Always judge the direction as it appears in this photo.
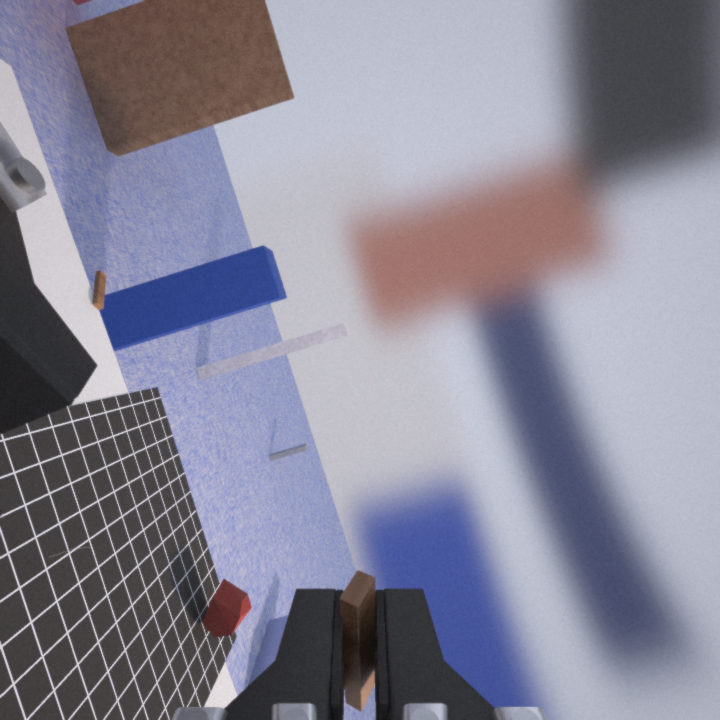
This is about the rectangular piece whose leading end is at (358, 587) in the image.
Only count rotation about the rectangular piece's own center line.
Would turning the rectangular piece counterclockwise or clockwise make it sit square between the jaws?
counterclockwise
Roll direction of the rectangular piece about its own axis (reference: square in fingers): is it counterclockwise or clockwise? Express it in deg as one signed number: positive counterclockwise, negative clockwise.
-28.4
